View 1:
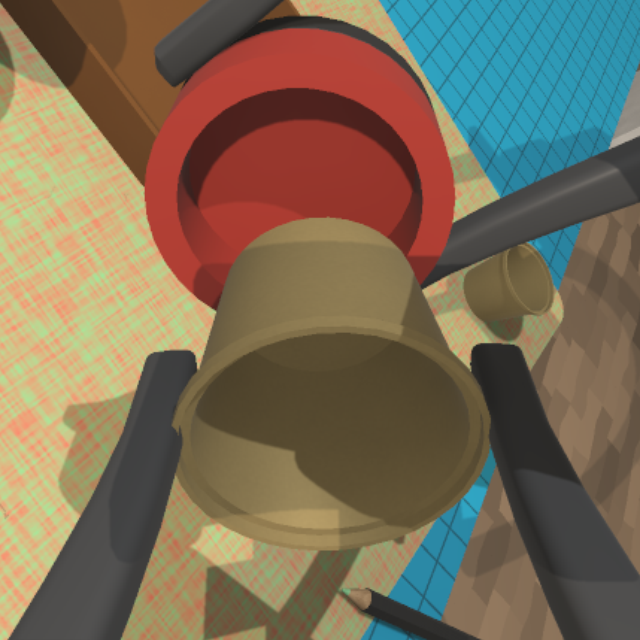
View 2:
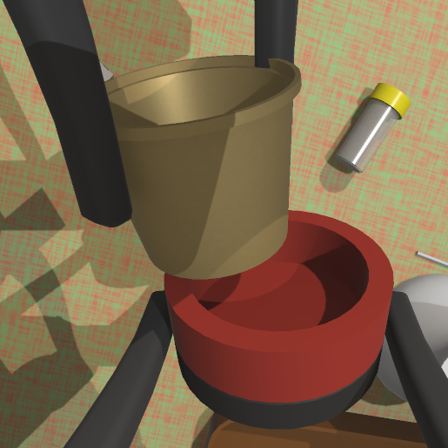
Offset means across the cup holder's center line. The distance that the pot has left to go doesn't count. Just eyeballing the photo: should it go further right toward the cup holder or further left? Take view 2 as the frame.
It should go further right.

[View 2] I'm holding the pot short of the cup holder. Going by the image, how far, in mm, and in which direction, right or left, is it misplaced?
13.3 mm, left

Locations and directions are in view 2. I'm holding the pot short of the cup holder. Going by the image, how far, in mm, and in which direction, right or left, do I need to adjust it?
13.3 mm, right

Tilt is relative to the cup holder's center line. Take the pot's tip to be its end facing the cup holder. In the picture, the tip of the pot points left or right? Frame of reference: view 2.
right

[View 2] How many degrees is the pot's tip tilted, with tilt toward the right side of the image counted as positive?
5°

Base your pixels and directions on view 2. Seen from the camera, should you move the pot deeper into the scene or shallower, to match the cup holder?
Shallower

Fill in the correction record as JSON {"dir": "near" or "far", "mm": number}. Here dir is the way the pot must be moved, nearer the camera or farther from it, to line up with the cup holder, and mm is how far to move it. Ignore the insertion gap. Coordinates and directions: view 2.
{"dir": "near", "mm": 7.5}
